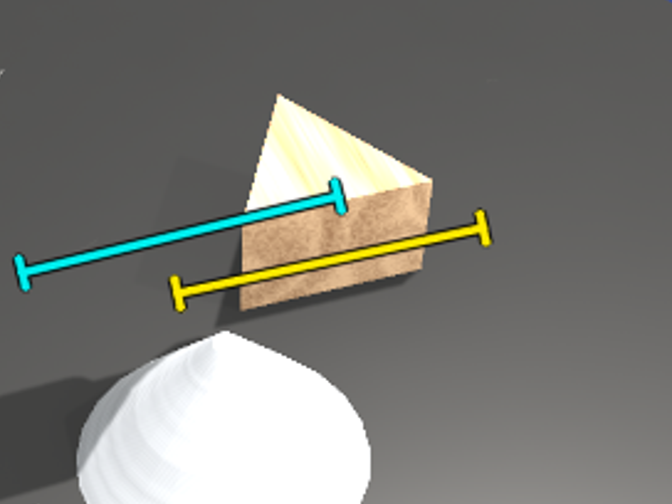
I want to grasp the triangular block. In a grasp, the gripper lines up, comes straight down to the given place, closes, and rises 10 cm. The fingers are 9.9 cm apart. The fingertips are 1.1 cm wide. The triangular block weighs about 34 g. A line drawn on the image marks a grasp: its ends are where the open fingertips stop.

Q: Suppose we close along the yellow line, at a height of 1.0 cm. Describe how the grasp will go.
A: It's held firmly, and lifts cleanly.
